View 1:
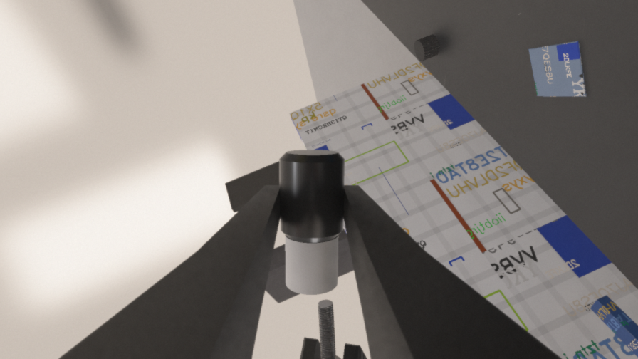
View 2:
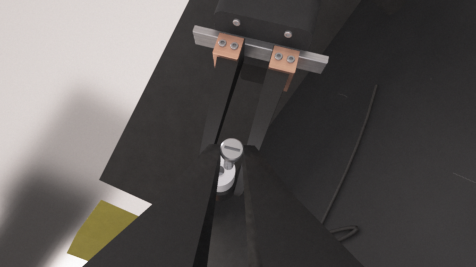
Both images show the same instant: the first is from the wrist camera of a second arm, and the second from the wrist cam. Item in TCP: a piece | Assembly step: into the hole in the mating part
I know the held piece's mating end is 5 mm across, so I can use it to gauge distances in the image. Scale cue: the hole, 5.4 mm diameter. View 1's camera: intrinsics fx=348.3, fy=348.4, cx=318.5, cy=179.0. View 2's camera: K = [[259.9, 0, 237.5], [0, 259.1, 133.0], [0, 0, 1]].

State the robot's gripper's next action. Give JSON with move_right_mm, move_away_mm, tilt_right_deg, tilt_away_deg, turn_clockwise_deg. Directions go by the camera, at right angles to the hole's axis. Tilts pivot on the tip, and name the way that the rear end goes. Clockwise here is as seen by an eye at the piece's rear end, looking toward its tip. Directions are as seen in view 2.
{"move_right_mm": -4.7, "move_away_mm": -0.2, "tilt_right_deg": -3, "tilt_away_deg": 1, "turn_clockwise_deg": 0}
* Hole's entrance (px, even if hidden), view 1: [311, 282]
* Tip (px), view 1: [325, 303]
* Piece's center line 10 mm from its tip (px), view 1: [327, 332]
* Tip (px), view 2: [228, 165]
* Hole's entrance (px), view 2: [219, 169]
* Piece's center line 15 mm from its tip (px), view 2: [230, 156]
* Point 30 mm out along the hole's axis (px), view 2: [216, 150]
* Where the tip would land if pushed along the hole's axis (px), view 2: [228, 168]
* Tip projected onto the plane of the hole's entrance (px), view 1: [325, 284]
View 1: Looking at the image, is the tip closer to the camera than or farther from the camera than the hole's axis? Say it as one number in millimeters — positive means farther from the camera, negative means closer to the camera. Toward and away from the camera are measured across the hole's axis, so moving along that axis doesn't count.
-2
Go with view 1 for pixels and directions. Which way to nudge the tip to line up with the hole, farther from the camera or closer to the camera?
Farther
